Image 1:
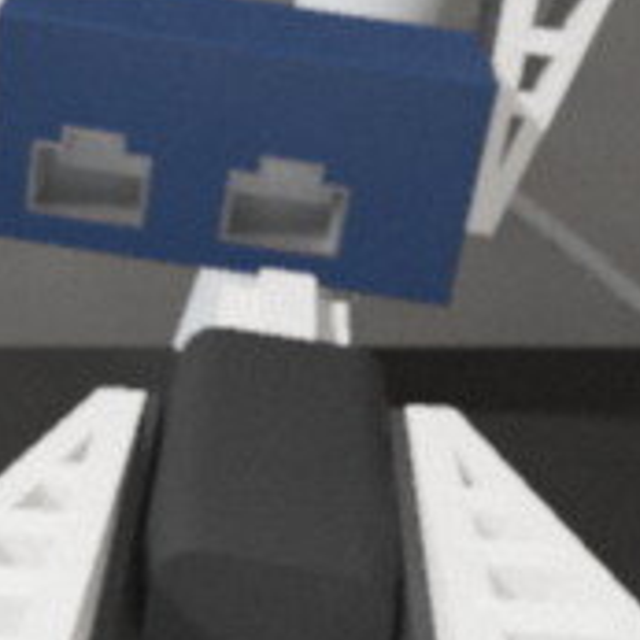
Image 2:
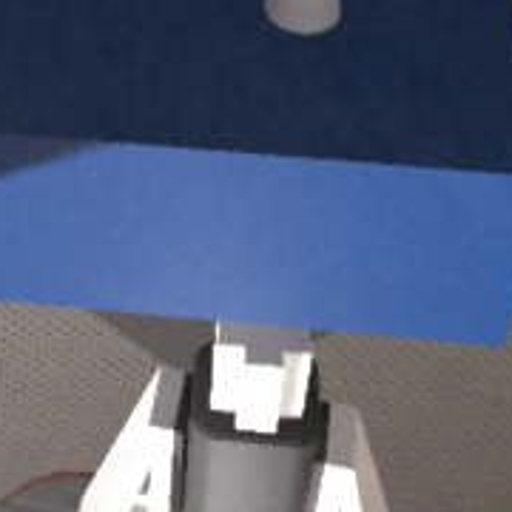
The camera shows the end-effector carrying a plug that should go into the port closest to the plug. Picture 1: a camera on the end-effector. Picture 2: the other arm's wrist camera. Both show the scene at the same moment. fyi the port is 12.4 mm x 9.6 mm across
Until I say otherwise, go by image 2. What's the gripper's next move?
It's lined up and straight, so push it straight in.
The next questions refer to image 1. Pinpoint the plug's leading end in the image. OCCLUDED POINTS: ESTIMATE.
(278,324)
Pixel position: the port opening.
(283,214)
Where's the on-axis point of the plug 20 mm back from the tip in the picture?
(273,433)
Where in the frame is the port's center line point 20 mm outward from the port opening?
(280,286)
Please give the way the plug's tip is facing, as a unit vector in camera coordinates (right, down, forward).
[0.10, -0.40, 0.91]
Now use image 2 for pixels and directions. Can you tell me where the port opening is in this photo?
(282,173)
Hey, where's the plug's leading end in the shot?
(264,325)
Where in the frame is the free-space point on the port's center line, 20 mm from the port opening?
(269,283)
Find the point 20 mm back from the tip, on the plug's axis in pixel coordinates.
(253,409)
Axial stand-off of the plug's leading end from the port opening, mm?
28.6 mm
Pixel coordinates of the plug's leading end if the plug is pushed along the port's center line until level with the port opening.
(282,173)
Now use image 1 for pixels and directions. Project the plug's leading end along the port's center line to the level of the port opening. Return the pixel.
(283,214)
